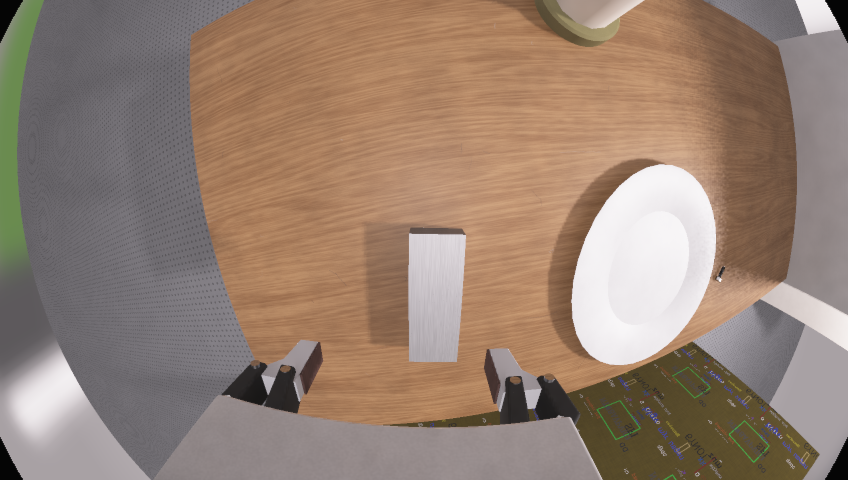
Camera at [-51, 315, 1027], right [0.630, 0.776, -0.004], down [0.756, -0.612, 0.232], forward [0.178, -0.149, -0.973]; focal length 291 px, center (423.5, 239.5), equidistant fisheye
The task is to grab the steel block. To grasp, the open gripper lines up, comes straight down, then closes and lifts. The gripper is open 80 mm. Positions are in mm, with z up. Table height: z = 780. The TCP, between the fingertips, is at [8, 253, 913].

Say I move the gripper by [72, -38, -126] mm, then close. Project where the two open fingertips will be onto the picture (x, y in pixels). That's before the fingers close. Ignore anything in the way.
[389, 346] and [470, 347]

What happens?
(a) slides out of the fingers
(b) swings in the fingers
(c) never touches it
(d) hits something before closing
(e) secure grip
b

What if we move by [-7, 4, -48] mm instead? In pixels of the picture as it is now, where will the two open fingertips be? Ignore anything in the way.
[341, 297] and [469, 301]

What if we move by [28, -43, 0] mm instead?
[311, 413] and [447, 424]
